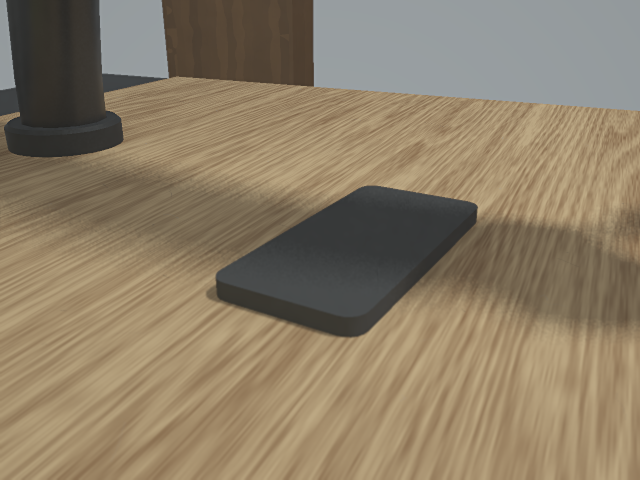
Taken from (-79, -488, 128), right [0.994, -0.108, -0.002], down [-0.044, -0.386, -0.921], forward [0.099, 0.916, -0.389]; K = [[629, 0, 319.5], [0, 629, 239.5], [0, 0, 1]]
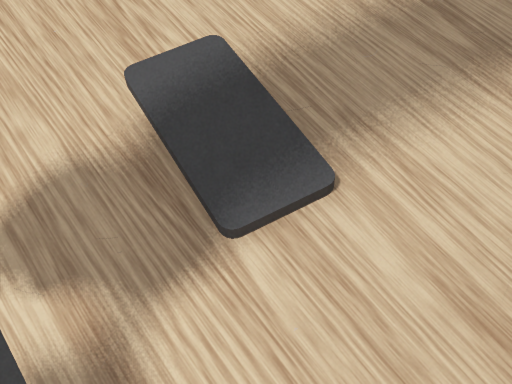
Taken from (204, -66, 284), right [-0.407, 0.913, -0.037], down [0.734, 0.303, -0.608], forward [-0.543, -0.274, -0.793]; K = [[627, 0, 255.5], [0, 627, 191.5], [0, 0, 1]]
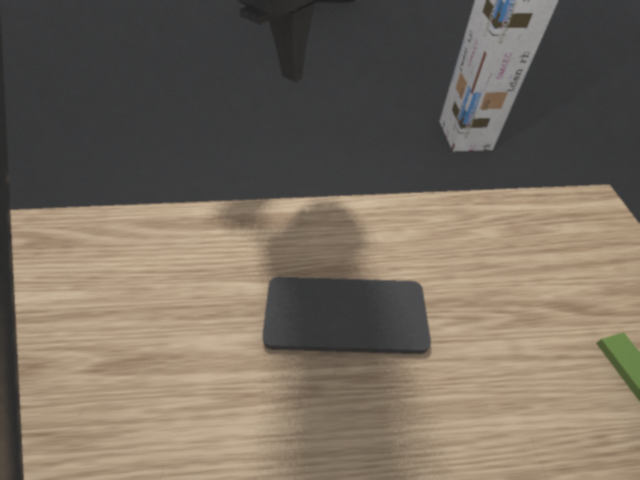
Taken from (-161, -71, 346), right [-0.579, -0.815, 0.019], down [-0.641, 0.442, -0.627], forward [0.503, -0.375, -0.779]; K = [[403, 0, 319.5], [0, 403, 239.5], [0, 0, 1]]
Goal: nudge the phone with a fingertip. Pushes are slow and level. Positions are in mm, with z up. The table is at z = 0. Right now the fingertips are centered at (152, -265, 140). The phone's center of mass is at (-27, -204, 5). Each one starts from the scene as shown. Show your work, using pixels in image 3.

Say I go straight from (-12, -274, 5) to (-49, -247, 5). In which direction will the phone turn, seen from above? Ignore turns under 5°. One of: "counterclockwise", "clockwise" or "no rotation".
Center of mass: (345, 313)
Path: (390, 268) to (394, 307)
Looking along the push, its line passes 47 mm left of the center of mass.
Pushing on the left turns it clockwise.
Answer: clockwise

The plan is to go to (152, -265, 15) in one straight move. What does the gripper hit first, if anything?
Path of the gripper's tip: (292, 78) to (295, 175)
Height above the table: 140 mm to 15 mm
Nothing is in the way.
Answer: Nothing

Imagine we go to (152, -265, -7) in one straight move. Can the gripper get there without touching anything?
Path of the gripper's tip: (292, 78) to (296, 188)
Height above the table: 140 mm to -7 mm
After 141 mm, a finger hits the table at (292, 182).
Answer: No.
